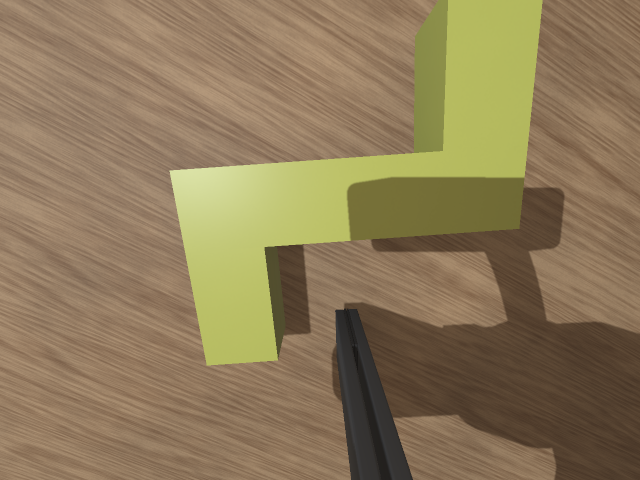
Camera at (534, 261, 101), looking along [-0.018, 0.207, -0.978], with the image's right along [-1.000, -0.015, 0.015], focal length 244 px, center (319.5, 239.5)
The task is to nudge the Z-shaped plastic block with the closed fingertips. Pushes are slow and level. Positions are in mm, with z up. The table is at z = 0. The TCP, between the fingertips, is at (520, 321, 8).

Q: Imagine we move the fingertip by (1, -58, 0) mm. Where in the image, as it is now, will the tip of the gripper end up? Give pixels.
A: (349, 194)

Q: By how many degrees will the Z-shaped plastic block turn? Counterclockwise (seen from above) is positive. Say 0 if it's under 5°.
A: 0

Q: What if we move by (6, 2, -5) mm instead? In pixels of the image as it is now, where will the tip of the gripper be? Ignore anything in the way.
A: (330, 330)

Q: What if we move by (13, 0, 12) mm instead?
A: (316, 351)

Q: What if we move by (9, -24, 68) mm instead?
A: (351, 473)

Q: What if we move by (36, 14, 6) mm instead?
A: (259, 374)

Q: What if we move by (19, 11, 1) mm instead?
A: (302, 358)

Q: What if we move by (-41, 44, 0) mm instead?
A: (431, 419)
